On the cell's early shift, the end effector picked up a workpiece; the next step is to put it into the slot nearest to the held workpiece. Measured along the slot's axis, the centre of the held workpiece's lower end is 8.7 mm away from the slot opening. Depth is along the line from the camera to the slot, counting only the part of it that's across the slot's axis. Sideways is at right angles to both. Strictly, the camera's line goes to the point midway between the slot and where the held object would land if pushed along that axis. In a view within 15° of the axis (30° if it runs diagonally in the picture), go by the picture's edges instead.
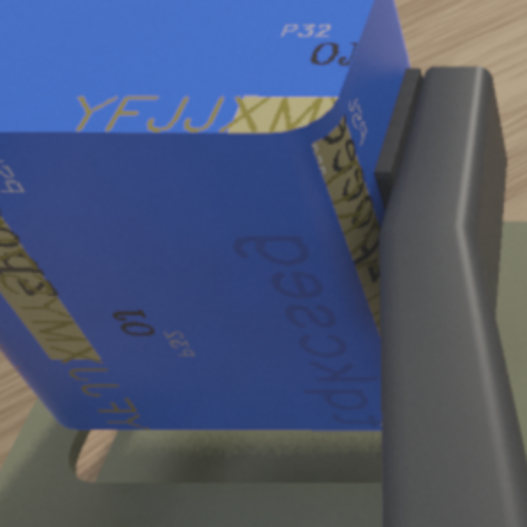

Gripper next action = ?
Shift the workpiece 1.6 mm to the left and 1.9 mm nearer to the camera. Then guide it straight in.
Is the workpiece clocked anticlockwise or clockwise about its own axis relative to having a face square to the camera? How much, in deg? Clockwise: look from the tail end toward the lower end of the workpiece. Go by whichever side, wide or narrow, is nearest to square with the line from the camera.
Clockwise, 35°
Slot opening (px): (279, 379)
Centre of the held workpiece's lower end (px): (268, 330)
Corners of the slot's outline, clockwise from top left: (145, 290), (472, 290), (435, 482), (53, 482)
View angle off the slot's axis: 39°
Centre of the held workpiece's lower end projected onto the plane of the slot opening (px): (284, 365)
